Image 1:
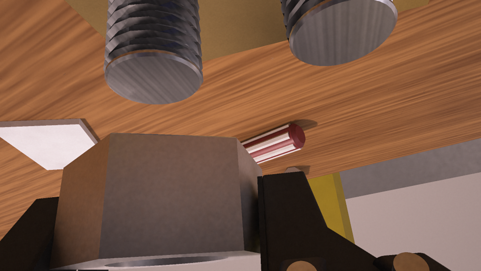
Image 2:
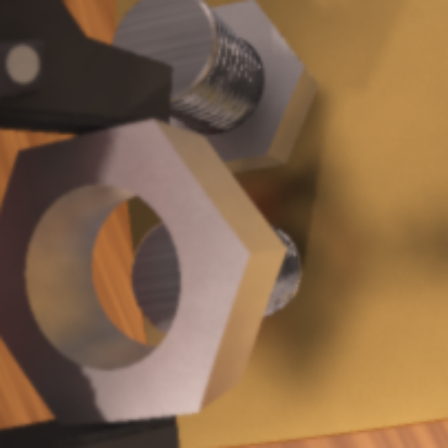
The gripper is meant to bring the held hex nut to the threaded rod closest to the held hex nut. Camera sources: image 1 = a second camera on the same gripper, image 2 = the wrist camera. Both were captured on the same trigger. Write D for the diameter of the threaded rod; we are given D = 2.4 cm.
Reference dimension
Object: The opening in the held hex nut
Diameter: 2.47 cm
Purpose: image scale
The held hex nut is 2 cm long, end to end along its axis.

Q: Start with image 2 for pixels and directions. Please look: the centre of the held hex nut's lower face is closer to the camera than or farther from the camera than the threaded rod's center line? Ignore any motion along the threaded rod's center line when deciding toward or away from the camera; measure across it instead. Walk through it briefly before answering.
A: Image 2: leading end at [157, 269], threaded rod at [183, 278]
Image 1: leading end at [170, 167], threaded rod at [155, 83]
Let g be the gap along the axis, d the offset away from image 2's camera, and s the offset downward in image 2
s ≈ -2.0 mm
In image 2 it looks 4.0 mm out along the axis: 0.36 g + 0.93 d + 0.02 s = 4.0
In image 1 it looks 19.0 mm out along the axis: 0.85 g - 0.47 d + 0.23 s = 19.0
Solving: g = 20.8 mm, d = -3.7 mm
So: Closer

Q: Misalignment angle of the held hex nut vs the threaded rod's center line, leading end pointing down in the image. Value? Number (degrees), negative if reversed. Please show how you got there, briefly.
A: Leading end at [157, 269]
20 mm back along its center line: [100, 277]
If it were straight, that would be at [101, 273]
The difference has a component of 4.2 px down in the image
At about 7.57 px/mm, that's 4.2 / 7.57 = 0.6 mm
Its tail end leans asin(0.6 / 20) = 2° that way, so its leading end points up in the image
So: -2

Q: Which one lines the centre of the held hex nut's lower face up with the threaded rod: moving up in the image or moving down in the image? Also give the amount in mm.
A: Down, 2.0 mm
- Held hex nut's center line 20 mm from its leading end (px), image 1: [168, 259]
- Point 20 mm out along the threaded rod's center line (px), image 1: [155, 160]
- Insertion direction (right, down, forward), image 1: [-0.10, -0.92, 0.38]
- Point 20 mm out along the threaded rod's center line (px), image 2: [140, 283]
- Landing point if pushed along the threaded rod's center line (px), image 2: [200, 265]
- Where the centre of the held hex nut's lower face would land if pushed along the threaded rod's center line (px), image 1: [168, 89]

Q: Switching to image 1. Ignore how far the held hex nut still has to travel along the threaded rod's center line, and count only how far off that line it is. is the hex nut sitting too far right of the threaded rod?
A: yes

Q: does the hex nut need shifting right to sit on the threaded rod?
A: no
